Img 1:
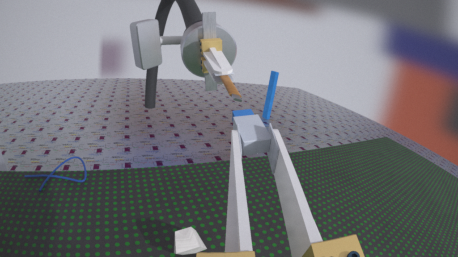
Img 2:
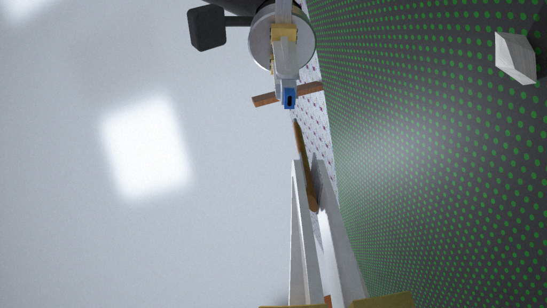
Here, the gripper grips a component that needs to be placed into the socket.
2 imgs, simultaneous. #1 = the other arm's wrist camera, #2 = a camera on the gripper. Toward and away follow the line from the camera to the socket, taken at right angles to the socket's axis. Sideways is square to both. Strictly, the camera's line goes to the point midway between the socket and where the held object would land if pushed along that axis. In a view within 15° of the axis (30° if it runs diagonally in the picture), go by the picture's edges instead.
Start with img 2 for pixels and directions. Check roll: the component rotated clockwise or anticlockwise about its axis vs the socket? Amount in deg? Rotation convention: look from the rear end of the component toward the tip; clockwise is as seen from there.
anticlockwise, 22°

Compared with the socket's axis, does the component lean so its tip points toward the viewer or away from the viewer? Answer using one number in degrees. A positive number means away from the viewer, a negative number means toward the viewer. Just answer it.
2

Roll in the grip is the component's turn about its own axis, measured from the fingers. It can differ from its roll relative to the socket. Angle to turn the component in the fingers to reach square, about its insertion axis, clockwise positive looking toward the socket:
+22°

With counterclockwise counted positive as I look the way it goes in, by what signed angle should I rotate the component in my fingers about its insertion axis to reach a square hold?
-22°

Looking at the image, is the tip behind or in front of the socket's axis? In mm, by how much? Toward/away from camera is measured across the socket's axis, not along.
behind, 4 mm

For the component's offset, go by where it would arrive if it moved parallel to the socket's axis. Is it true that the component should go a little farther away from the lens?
No
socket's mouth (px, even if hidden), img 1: (241, 114)
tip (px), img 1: (238, 100)
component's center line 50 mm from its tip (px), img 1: (224, 76)
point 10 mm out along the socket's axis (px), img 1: (238, 106)
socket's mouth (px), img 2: (289, 101)
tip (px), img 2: (296, 122)
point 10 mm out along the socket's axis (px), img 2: (290, 107)
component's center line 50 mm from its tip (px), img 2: (306, 174)
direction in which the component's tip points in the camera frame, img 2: [-0.02, -0.56, 0.83]
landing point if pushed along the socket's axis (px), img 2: (293, 105)
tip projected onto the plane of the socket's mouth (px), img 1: (246, 117)
